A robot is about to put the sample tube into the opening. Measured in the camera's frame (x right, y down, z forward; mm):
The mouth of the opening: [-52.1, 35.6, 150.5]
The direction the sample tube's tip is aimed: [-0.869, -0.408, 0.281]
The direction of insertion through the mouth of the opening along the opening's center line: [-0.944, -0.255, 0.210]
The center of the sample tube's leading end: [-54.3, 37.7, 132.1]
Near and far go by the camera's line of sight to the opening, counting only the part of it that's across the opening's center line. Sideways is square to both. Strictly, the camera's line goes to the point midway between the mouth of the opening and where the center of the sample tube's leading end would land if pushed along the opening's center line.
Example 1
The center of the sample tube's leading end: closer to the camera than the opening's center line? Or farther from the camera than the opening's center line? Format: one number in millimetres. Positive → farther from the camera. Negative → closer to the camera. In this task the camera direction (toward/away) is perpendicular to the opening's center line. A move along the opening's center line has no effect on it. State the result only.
-16.2
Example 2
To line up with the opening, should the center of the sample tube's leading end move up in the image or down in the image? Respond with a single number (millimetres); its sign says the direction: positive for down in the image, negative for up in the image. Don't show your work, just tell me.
-9.0
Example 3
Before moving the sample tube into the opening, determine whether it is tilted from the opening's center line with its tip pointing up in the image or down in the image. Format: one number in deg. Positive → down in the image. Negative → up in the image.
-11
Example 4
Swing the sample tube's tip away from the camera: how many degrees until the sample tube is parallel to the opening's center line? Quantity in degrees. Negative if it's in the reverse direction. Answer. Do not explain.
-1
